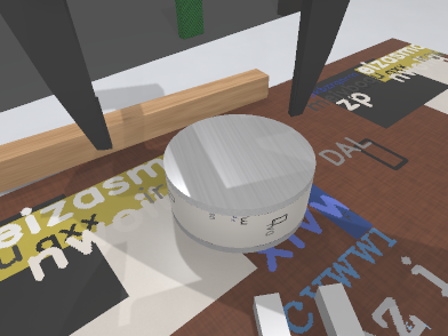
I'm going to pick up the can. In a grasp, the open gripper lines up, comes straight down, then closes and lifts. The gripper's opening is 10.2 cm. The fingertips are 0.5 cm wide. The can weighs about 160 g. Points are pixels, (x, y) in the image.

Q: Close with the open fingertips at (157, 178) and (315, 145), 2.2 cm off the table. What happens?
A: It's held firmly, and lifts cleanly.
